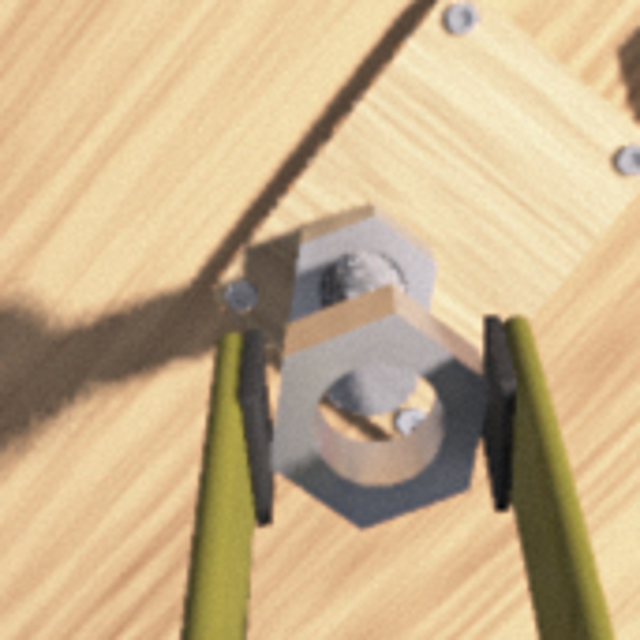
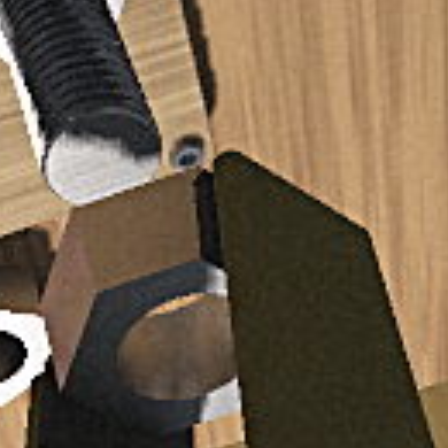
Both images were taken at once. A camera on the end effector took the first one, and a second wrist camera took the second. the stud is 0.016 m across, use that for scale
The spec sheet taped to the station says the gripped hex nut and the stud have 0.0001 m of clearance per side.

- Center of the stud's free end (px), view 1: [370, 370]
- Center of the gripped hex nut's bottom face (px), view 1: [375, 387]
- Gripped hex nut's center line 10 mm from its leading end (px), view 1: [377, 415]
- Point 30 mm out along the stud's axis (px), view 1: [378, 452]
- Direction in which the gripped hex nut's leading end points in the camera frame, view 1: [0.05, -0.28, 0.96]
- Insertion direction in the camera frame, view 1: [0.04, -0.28, 0.96]
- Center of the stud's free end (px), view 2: [103, 161]
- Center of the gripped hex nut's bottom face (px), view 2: [160, 264]
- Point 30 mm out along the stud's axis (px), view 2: [163, 333]
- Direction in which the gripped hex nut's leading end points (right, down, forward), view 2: [-0.20, -0.63, 0.75]
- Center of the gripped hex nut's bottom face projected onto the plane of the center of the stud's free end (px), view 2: [126, 173]
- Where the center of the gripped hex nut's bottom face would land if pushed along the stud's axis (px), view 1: [371, 346]
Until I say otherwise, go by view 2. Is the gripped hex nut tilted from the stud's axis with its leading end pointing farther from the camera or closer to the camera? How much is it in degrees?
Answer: 0°
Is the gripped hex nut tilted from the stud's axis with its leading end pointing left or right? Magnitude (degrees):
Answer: 0°
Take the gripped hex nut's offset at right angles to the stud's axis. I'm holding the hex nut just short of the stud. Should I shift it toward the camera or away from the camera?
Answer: I should shift it toward the camera.
